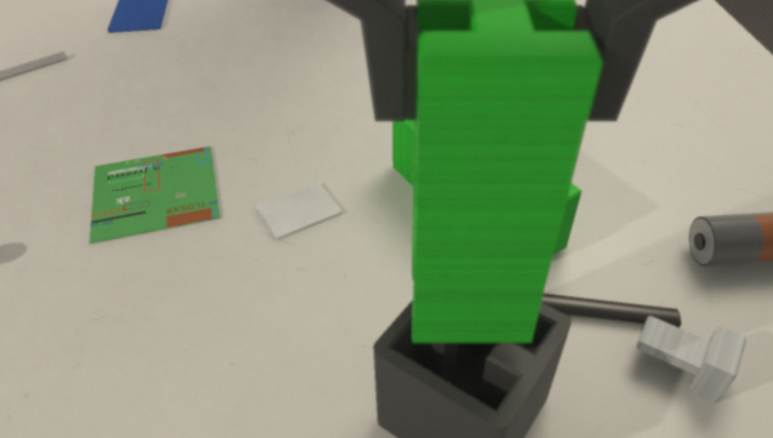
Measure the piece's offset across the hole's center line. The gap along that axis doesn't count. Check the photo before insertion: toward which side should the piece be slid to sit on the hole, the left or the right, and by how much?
The right, 3.3 mm

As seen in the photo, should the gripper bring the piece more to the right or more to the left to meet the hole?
It should bring it more to the right.

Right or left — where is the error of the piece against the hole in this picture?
Left

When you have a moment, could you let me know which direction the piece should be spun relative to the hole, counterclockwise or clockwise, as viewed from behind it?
Clockwise

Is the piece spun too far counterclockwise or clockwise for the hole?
Counterclockwise

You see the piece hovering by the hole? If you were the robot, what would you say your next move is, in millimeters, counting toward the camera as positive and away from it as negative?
+6.7 mm

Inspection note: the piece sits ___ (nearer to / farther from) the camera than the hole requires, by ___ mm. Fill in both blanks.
Farther from, 6.7 mm
